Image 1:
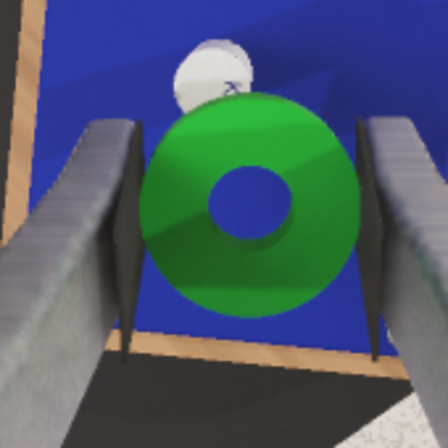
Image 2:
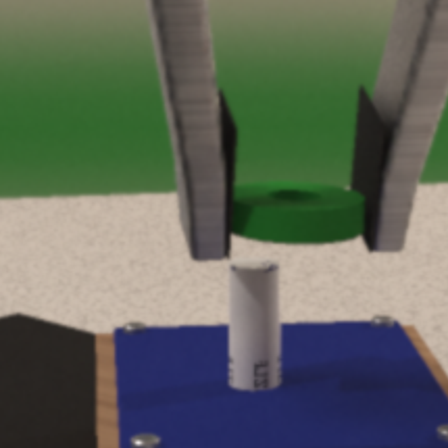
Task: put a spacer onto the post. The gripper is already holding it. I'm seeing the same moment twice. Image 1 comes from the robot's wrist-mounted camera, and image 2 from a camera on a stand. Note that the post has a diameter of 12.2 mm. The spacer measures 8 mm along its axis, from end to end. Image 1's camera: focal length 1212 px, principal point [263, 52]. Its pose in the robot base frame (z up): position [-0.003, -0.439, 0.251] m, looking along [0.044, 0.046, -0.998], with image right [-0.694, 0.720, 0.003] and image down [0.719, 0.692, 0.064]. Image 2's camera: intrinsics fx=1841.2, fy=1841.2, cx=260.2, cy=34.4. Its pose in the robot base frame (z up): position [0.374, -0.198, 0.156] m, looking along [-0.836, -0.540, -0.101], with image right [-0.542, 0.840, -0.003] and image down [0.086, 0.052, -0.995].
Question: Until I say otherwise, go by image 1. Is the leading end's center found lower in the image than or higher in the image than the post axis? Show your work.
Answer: Leading end at [249, 197], post at [212, 86]
Gap along the axis ≈ 11.0 mm
Pushed straight on, it lands at [249, 185]
Its miss has a component of 98.7 px toward the bottom of the picture
Scale that way ≈ 6.21 px/mm
Offset = 98.7 / 6.21 = 15.9 mm
So: Lower
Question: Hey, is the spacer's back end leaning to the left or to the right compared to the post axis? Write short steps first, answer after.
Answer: Leading end at [249, 197]
10 mm back along its center line: [251, 211]
If it were straight, that would be at [248, 210]
The difference has a component of 2.5 px to the right
At about 6.98 px/mm, that's 2.5 / 6.98 = 0.4 mm
Its back end leans asin(0.4 / 10) = 2° that way, so its leading end points to the left
So: Right
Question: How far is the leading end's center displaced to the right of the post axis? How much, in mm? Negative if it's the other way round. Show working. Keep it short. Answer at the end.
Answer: Leading end at [249, 197], post at [212, 86]
Gap along the axis ≈ 11.0 mm
Pushed straight on, it lands at [249, 185]
Its miss has a component of 37.4 px to the right
Scale that way ≈ 6.25 px/mm
Offset = 37.4 / 6.25 = 6.0 mm
So: 6.0
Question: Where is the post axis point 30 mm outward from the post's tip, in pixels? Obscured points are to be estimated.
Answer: [203, 106]
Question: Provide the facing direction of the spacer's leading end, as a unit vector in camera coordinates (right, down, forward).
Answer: [-0.04, -0.08, 1.00]
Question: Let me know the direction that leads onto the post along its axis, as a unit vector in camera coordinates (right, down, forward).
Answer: [0.00, -0.06, 1.00]
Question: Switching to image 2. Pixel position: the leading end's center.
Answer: [292, 229]
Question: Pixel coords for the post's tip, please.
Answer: [254, 262]
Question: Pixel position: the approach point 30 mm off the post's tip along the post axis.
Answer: [253, 137]
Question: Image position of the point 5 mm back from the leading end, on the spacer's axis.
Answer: [293, 207]
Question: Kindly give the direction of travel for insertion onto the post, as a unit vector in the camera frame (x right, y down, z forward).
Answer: [0.00, 0.99, 0.10]
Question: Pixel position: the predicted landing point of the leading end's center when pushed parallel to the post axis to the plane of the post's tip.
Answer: [292, 276]
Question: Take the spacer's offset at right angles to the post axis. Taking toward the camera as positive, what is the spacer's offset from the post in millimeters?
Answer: 14.4 mm
